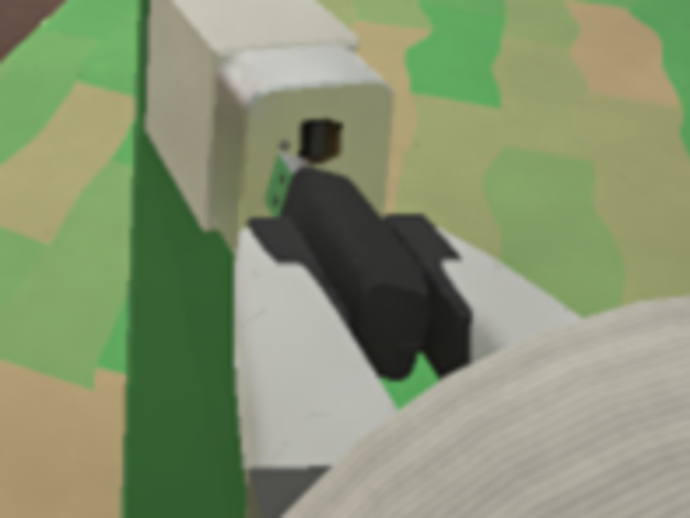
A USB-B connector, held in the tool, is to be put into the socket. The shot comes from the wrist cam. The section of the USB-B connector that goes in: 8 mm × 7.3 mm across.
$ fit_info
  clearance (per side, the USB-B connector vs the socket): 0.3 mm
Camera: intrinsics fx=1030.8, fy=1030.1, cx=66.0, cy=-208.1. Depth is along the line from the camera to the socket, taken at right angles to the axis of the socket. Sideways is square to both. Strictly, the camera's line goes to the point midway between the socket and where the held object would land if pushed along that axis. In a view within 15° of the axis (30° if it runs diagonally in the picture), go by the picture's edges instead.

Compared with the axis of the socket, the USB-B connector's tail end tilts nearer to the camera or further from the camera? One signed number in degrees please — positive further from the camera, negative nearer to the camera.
-14
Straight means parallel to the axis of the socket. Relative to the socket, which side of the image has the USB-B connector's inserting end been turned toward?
Right
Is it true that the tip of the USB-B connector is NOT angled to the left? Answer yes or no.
yes
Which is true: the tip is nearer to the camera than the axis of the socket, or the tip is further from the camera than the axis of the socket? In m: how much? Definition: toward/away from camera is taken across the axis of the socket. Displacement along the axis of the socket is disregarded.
Nearer, 0.0071 m
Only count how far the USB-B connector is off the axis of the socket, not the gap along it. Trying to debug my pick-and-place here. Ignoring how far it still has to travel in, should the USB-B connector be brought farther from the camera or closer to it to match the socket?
Farther
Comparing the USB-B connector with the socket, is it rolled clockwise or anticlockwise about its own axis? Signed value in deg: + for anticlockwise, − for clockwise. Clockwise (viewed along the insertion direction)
-16
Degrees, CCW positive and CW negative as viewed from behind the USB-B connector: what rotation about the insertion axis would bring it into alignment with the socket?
16°
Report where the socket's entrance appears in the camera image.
[320, 141]
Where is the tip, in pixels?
[292, 181]
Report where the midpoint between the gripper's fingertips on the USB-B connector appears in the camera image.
[336, 256]
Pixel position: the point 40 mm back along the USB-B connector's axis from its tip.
[379, 316]
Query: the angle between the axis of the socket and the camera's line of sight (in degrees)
39°
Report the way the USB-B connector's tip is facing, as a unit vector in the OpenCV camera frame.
[-0.04, -0.02, 1.00]
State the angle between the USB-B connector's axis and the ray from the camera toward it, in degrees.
26°
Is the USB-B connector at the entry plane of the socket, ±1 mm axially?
No
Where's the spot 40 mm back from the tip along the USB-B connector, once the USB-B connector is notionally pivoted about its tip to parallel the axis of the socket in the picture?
[432, 363]
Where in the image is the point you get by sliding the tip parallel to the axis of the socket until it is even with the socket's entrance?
[263, 143]
